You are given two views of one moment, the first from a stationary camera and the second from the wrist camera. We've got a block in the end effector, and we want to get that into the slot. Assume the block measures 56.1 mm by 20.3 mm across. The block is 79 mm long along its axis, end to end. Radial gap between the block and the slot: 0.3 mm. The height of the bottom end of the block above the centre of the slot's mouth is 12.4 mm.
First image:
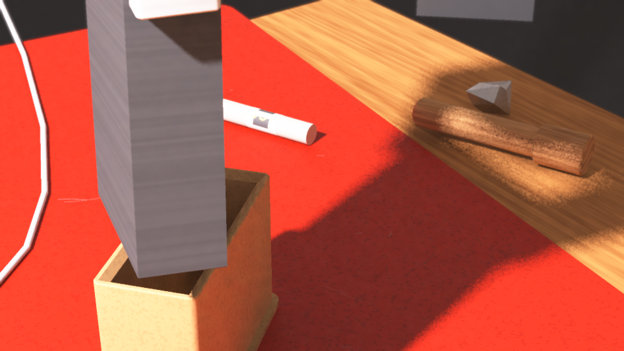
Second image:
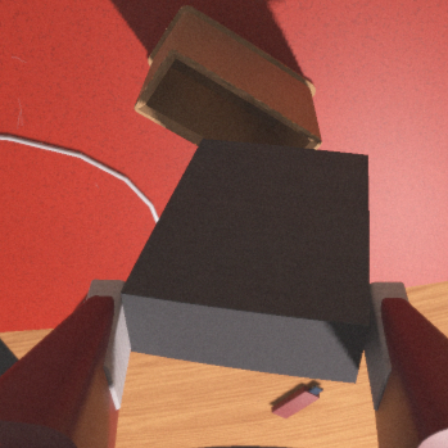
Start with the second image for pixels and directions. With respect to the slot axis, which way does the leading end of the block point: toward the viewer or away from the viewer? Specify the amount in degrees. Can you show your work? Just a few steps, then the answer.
If it were straight, the block would be seen about 33° from end-on
It's seen about 30° from end-on
Its tail end leans 33 - 30 = 3° toward the viewer, so its leading end points away from the viewer
So: 3° away
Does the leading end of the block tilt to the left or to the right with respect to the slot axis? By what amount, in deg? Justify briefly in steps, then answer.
Leading end at (283, 172)
50 mm back along its center line: (260, 263)
If it were straight, that would be at (291, 273)
The difference has a component of 31.1 px to the left
At about 3.69 px/mm, that's 31.1 / 3.69 = 8.4 mm
Its tail end leans asin(8.4 / 50) = 10° that way, so its leading end points to the right
So: 10° right
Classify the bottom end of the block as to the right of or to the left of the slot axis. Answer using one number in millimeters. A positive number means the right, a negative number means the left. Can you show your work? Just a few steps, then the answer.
Leading end at (283, 172), slot at (229, 125)
Gap along the axis ≈ 12.4 mm
Pushed straight in, it lands at (281, 153)
Its miss has a component of 51.6 px to the right
Scale that way ≈ 2.82 px/mm
Offset = 51.6 / 2.82 = 18.3 mm
So: 18.3
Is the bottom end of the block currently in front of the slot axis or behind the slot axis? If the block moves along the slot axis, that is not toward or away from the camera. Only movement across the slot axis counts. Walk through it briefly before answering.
The second image: leading end at (283, 172), slot at (229, 125)
The first image: leading end at (157, 227), slot at (188, 223)
Let g be the gap along the axis, d the offset away from the second image's camera, and s the offset to the right in the second image
s ≈ 18.3 mm
In the second image it looks 14.8 mm out along the axis: 0.48 g + 0.87 d - 0.09 s = 14.8
In the first image it looks -0.6 mm out along the axis: 0.85 g - 0.12 d - 0.52 s = -0.6
Solving: g = 12.2 mm, d = 12.2 mm
So: Behind
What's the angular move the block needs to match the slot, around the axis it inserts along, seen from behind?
34 degrees clockwise
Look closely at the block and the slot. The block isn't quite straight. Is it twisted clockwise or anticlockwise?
anticlockwise
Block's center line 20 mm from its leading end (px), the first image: (154, 150)
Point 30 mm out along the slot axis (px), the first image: (181, 123)
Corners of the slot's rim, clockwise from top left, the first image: (188, 167), (256, 177), (187, 289), (108, 276)
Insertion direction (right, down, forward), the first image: [0.00, 0.87, 0.50]
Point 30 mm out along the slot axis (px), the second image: (226, 171)
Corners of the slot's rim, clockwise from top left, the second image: (175, 60), (311, 143), (277, 183), (144, 107)
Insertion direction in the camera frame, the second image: [0.00, -0.61, 0.79]
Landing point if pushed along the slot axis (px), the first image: (161, 269)
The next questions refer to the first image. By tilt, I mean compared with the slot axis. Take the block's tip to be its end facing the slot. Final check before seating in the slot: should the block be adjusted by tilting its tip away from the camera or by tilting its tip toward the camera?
It should be adjusted by tilting its tip 10° away from the camera.
